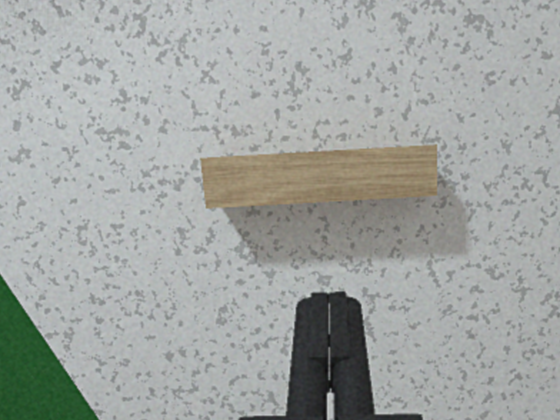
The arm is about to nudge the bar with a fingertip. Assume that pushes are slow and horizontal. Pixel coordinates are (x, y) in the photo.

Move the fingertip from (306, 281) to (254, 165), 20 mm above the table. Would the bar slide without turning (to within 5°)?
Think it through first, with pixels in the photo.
In the photo, it goes mostly up.
The center of mass is at (320, 178).
The push's line passes left of the center of mass.
Pushing up, left of the center of mass, turns it clockwise.
Answer: No.
